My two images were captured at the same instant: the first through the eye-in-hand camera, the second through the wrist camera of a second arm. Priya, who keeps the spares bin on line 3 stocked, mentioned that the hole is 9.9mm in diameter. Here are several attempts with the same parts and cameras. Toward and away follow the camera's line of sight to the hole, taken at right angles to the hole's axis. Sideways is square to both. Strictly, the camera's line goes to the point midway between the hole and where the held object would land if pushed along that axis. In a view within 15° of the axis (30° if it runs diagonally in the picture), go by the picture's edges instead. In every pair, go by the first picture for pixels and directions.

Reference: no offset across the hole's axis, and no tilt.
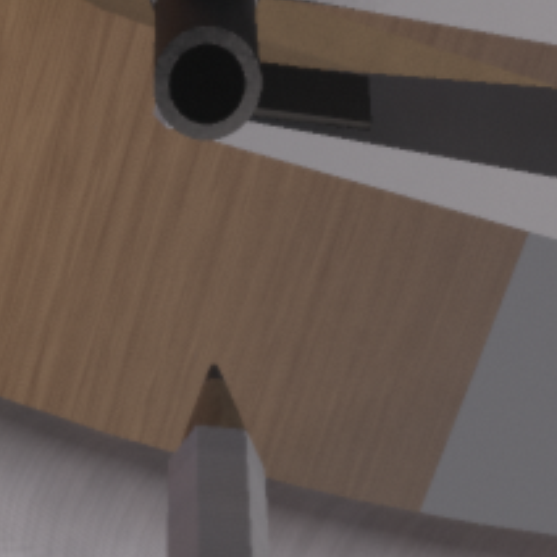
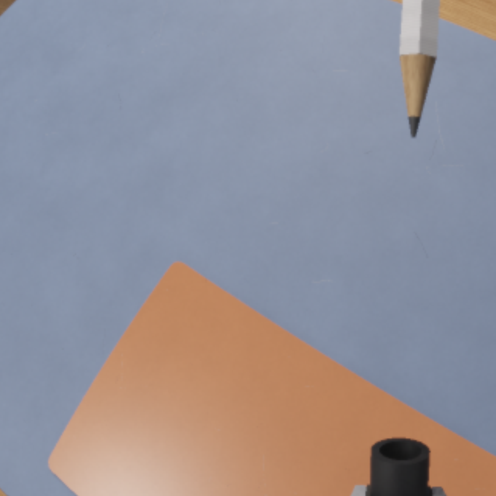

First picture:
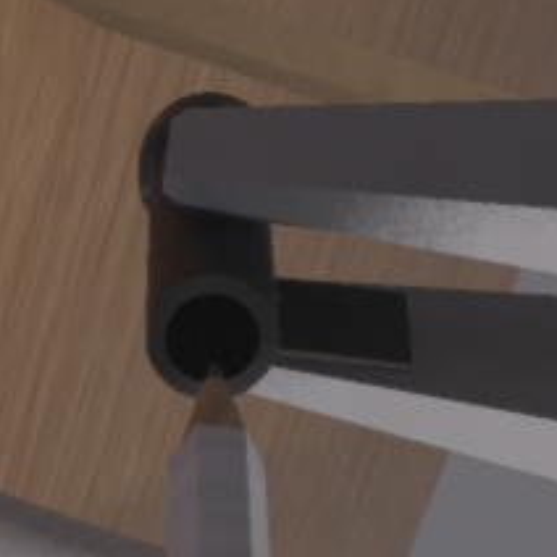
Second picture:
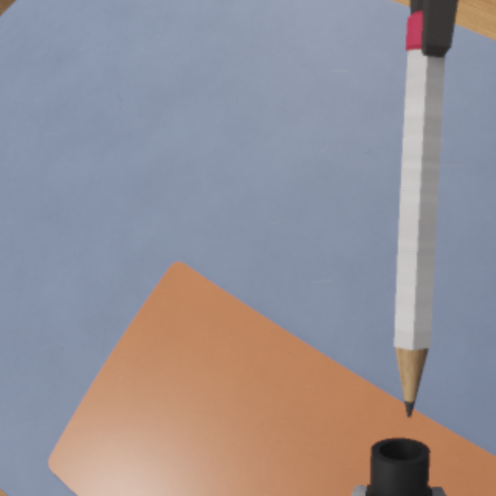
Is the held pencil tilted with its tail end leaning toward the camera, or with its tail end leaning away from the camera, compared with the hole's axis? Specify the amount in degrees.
0 degrees
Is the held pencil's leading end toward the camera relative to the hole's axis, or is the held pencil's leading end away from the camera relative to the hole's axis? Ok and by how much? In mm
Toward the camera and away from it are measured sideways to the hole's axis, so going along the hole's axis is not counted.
toward, 2 mm
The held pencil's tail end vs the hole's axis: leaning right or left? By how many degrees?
0 degrees
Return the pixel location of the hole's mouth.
[212, 339]

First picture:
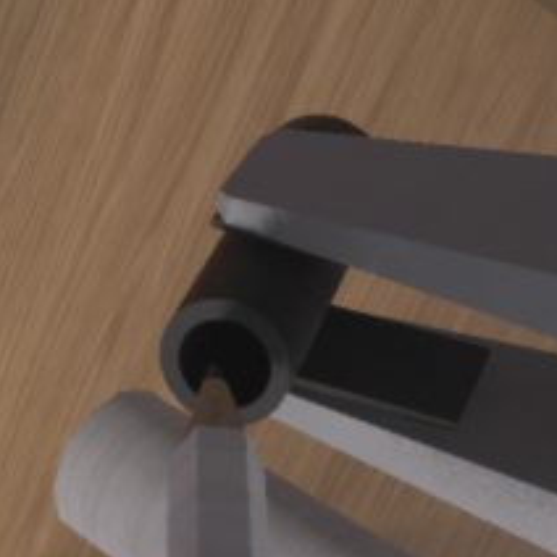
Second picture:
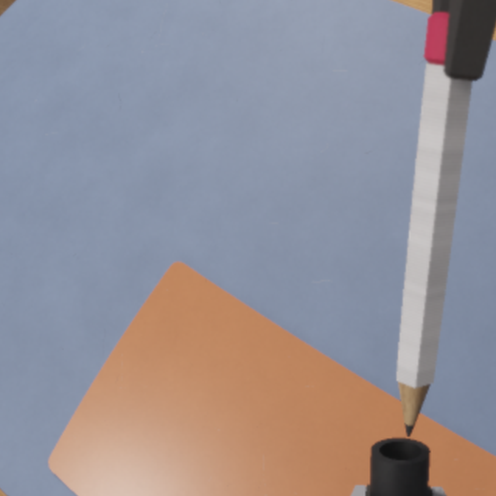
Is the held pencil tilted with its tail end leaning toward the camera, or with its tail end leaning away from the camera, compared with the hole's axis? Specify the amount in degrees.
toward, 8 degrees
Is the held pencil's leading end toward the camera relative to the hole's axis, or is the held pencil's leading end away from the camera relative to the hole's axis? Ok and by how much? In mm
toward, 2 mm
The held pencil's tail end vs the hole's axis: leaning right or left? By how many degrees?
right, 15 degrees
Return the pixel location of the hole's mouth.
[224, 364]

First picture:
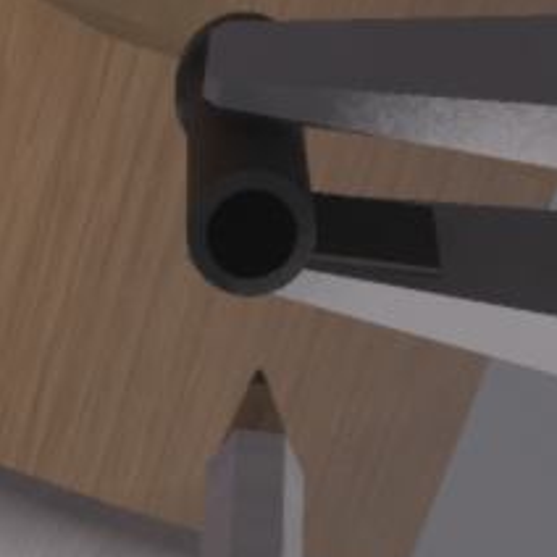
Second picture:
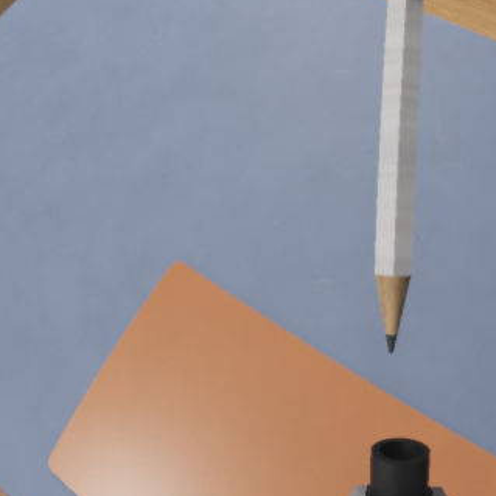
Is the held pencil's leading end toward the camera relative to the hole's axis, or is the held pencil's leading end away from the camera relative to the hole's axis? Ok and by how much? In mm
away, 3 mm
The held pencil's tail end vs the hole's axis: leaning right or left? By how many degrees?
left, 3 degrees
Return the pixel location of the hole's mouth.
[251, 235]

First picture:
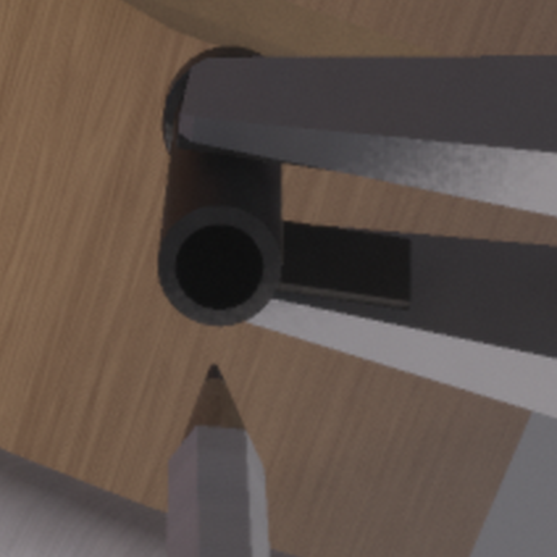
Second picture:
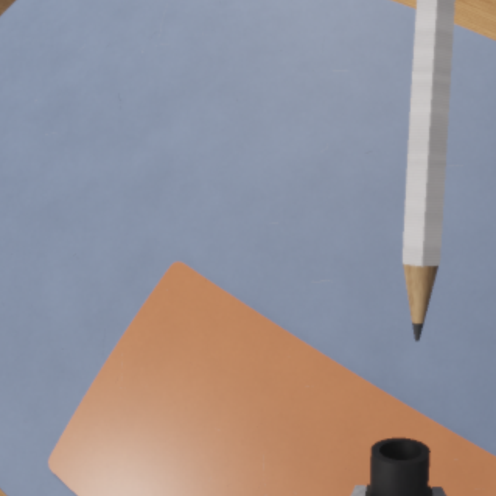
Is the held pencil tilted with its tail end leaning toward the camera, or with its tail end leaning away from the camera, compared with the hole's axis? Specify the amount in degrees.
0 degrees
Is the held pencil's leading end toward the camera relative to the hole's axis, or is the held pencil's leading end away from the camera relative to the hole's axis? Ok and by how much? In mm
toward, 3 mm
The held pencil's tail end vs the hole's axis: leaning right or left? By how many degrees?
right, 3 degrees
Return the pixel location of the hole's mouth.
[219, 267]
